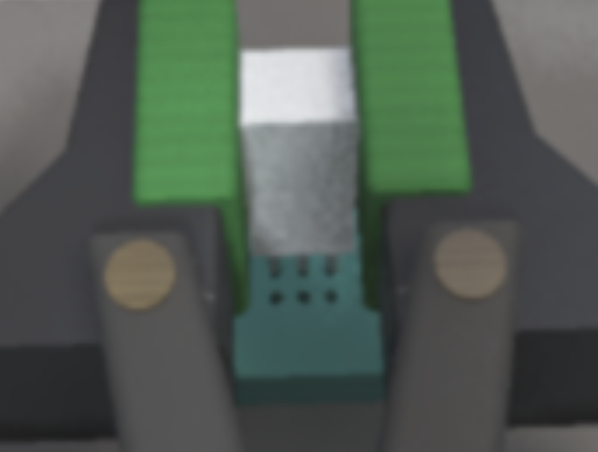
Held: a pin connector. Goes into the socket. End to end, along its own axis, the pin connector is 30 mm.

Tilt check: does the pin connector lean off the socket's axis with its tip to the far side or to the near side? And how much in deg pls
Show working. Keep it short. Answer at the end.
If it were straight, the pin connector would be seen about 24° from end-on
It's seen about 24° from end-on
Its top leans 24 - 24 = 0°
Final answer: 0°
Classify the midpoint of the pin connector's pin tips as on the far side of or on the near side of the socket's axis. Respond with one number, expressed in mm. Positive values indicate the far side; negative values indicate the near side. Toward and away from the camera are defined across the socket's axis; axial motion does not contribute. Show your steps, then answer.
Tip at [302, 253], socket at [303, 283]
Gap along the axis ≈ 6.6 mm
Pushed straight in, it lands at [303, 283]
Its miss has a component of 0.4 px to the near side
Scale that way ≈ 10.54 px/mm
Offset = 0.4 / 10.54 = 0.0 mm
Final answer: 0.0
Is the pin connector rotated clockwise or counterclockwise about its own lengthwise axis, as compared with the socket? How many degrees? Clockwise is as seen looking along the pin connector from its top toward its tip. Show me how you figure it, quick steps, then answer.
Across its tip, its midline runs from [269, 254] to [334, 252]
Matched to the socket, that would run from [269, 254] to [334, 252]
So it's rolled about 0°
Final answer: 0°
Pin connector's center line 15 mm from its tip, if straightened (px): [299, 174]
